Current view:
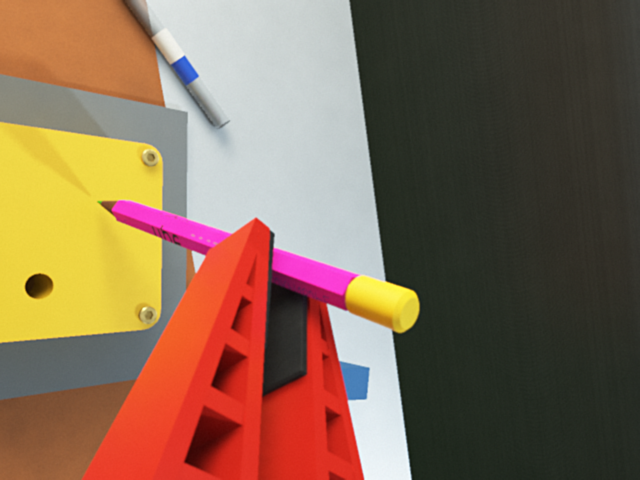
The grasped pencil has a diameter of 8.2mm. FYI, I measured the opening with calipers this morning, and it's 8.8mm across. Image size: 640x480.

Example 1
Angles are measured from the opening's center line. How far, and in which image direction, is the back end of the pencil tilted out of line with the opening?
8° to the right

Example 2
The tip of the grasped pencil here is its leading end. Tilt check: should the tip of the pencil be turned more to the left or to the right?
right

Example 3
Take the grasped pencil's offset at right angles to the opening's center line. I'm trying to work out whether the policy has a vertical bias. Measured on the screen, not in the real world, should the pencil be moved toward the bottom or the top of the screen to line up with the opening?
Bottom

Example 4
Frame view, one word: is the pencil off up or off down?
up

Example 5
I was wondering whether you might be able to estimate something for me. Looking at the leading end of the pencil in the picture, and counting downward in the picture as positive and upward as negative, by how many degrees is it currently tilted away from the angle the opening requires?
-13°

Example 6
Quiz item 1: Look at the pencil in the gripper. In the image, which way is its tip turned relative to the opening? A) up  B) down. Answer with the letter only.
A

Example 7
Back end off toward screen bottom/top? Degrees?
Toward screen bottom, 13°

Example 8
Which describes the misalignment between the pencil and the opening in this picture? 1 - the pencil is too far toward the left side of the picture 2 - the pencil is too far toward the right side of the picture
2

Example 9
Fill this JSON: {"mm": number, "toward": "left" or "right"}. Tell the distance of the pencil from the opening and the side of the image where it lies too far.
{"mm": 17.8, "toward": "right"}

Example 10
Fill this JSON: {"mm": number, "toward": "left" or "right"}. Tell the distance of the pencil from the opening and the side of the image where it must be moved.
{"mm": 17.8, "toward": "left"}
